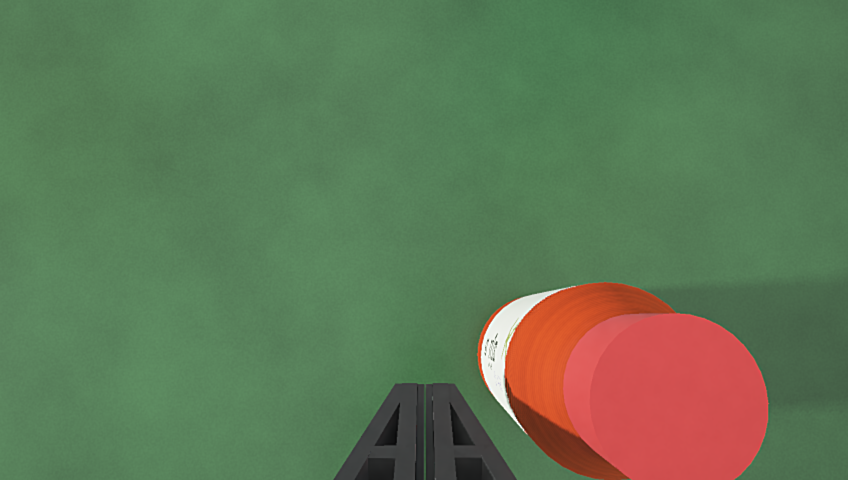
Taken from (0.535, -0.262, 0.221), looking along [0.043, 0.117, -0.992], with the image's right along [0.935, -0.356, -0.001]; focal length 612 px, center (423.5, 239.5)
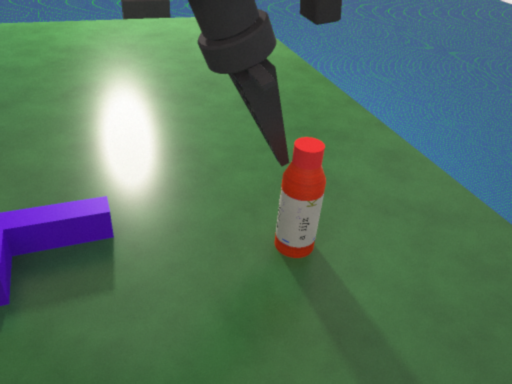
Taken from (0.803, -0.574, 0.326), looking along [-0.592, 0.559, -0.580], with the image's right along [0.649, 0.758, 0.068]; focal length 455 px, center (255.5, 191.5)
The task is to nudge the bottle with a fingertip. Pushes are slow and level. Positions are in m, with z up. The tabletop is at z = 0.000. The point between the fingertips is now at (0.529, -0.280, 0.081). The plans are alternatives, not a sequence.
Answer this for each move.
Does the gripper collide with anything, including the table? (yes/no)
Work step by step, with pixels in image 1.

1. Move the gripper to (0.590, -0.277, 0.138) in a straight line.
Path of the gripper's tip: (424, 400) to (837, 275)
Height above the table: 0.081 m to 0.138 m
After 0.021 m, a finger hits the bottle at (594, 427).
Answer: yes

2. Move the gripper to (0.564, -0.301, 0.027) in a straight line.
Path of the gripper's tip: (424, 400) to (554, 402)
Height above the table: 0.081 m to 0.027 m
After 0.018 m, a finger hits the bottle at (523, 422).
Answer: yes

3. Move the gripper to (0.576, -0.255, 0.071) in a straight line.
Path of the gripper's tip: (424, 400) to (568, 231)
Height above the table: 0.081 m to 0.071 m
After 0.016 m, a finger hits the bottle at (597, 427).
Answer: yes
